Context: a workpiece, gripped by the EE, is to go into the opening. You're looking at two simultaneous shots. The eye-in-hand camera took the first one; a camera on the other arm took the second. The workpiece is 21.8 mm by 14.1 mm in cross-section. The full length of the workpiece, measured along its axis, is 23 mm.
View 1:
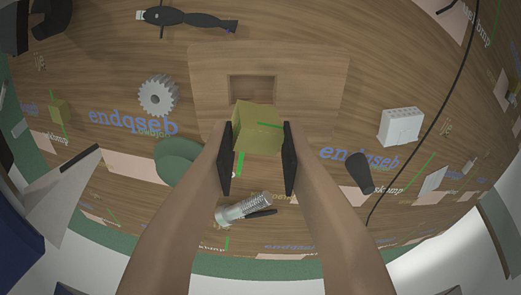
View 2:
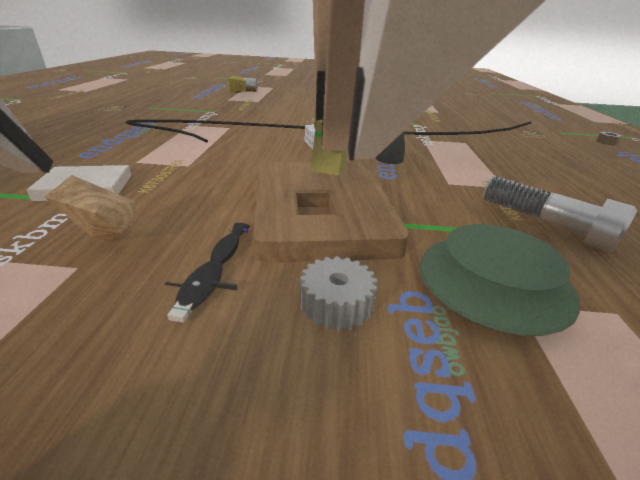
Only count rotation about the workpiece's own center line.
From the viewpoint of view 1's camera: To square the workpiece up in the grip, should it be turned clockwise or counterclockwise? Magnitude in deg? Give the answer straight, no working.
counterclockwise, 21°

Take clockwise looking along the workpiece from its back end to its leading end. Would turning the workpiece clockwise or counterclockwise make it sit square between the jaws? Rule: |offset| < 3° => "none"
counterclockwise

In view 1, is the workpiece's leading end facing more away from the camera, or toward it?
away
